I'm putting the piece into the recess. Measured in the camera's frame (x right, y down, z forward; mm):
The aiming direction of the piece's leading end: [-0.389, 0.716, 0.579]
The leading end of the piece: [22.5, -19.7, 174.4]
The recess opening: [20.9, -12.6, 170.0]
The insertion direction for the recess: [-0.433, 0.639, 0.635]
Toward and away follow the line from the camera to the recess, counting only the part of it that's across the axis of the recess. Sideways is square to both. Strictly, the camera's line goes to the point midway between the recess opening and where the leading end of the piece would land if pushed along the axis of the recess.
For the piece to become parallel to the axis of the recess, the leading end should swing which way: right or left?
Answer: left

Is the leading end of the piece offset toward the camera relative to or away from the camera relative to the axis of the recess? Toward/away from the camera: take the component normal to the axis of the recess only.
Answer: away

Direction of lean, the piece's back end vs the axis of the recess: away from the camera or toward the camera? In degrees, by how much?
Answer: away, 4°
